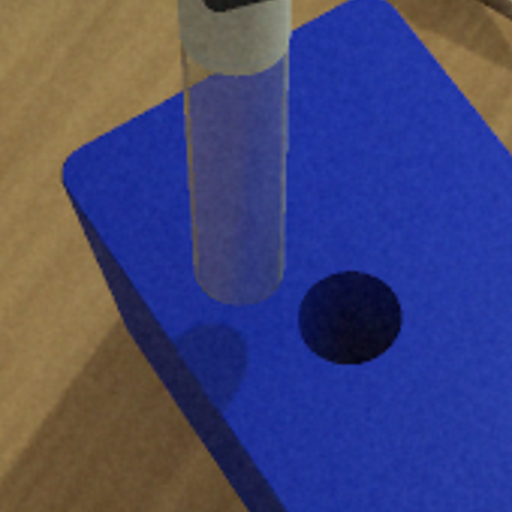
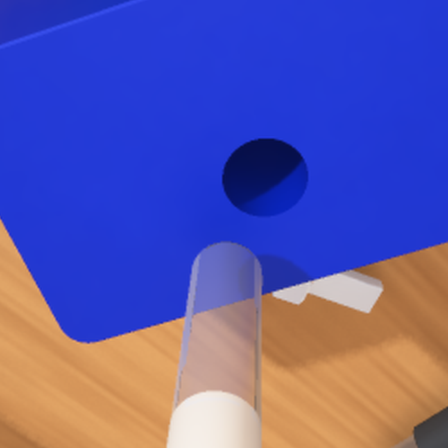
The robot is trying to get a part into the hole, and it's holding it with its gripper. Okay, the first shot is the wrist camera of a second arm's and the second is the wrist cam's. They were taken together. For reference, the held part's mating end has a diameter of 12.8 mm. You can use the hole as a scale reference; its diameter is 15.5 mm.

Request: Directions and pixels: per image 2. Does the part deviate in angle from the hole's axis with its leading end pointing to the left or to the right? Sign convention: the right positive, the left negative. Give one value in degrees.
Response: 3
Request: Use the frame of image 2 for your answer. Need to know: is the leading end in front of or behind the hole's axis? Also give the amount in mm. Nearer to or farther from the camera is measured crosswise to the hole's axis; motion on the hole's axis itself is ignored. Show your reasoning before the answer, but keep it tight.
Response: Image 2: leading end at (227, 272), hole at (265, 178)
Image 1: leading end at (239, 271), hole at (349, 317)
Let g be the gap along the axis, d the offset away from image 2's camera, and s the offset to the right in image 2
s ≈ -8.4 mm
In image 2 it looks 15.5 mm out along the axis: 0.48 g + 0.88 d + 0.04 s = 15.5
In image 1 it looks 8.9 mm out along the axis: 0.45 g - 0.18 d - 0.88 s = 8.9
Solving: g = 8.7 mm, d = 13.3 mm
Final answer: 13.3 mm behind
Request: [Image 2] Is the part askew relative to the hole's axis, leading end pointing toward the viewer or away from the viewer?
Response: away
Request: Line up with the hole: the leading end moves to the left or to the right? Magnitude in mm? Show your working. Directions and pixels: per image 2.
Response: Leading end at (227, 272), hole at (265, 178)
Gap along the axis ≈ 8.8 mm
Pushed straight in, it lands at (225, 246)
Its miss has a component of 45.4 px to the left
Scale that way ≈ 5.44 px/mm
Offset = 45.4 / 5.44 = 8.3 mm
Final answer: 8.3 mm right
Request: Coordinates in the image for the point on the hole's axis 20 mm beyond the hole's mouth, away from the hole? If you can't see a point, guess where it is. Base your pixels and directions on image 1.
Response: (339, 252)
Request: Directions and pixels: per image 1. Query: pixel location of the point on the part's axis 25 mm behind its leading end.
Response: (237, 165)
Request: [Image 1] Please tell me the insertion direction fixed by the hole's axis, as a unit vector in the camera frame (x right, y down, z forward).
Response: [-0.02, 0.37, 0.93]
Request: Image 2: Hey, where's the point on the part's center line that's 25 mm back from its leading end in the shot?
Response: (222, 340)
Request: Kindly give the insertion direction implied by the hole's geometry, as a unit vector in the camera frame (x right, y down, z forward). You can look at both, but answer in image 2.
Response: [-0.06, -0.67, 0.74]
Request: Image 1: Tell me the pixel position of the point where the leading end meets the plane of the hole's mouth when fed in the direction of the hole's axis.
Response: (246, 299)
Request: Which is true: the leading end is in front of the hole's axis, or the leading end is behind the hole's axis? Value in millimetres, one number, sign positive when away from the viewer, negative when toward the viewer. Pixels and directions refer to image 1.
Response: 6.5
